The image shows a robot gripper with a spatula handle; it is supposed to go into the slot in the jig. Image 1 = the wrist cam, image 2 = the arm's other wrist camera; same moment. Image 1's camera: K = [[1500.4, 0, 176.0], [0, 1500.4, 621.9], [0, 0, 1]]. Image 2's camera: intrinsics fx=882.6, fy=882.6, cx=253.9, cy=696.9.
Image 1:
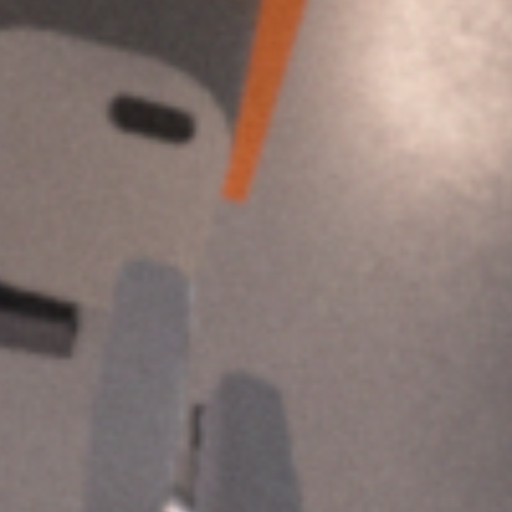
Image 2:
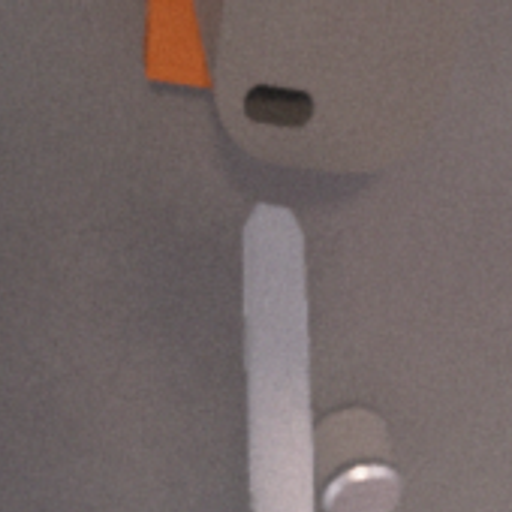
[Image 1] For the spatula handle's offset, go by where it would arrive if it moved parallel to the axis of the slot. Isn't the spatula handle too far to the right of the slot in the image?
Yes
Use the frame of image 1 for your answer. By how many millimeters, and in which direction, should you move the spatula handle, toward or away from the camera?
1.7 mm away from the camera
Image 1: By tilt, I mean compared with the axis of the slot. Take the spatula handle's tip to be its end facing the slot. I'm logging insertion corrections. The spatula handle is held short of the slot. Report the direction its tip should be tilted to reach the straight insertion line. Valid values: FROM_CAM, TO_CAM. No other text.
TO_CAM
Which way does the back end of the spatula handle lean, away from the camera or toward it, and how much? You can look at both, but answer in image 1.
Toward the camera, 22 degrees.
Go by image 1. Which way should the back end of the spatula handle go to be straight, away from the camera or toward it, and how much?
Away from the camera, 22 degrees.
